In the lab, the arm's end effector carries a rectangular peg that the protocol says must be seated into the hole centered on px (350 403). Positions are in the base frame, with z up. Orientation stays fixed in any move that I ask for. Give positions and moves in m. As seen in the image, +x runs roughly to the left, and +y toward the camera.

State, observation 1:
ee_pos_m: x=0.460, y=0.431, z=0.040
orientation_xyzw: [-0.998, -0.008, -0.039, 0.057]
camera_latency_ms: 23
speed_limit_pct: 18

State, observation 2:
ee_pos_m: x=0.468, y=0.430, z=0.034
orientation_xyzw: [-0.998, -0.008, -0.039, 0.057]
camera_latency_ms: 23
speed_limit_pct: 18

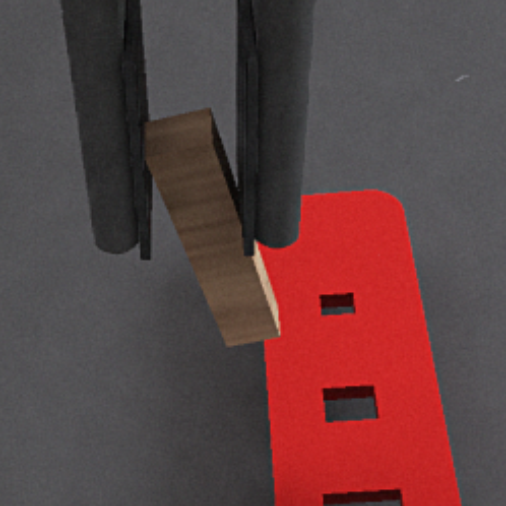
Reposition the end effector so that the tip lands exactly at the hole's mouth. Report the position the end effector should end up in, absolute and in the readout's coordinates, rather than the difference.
x=0.451, y=0.427, z=0.003
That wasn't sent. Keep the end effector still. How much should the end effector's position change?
x=0.000, y=0.000, z=0.000
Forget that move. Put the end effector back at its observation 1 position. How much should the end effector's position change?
x=-0.008, y=0.001, z=0.006
